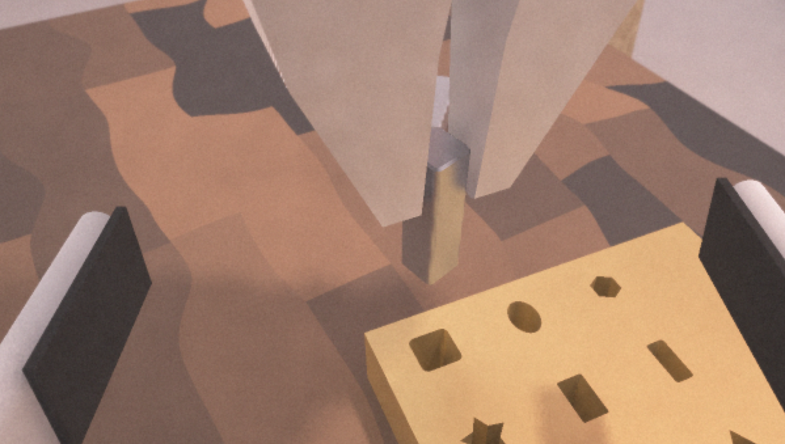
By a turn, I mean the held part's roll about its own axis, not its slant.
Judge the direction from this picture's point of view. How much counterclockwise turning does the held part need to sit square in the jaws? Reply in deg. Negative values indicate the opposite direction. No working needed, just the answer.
-20

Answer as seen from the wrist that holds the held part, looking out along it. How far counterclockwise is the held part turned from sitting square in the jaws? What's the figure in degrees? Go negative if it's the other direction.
+20

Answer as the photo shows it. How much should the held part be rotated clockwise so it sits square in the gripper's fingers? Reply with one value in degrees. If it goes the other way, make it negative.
+20

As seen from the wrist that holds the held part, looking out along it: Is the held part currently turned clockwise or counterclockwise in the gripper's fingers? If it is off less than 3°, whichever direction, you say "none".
counterclockwise
